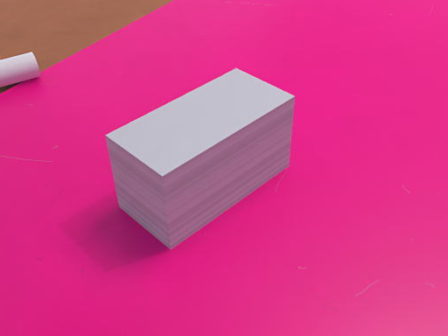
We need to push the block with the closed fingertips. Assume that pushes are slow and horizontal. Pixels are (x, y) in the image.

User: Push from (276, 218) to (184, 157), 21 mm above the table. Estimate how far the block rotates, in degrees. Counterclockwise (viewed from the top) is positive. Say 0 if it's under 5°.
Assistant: -40
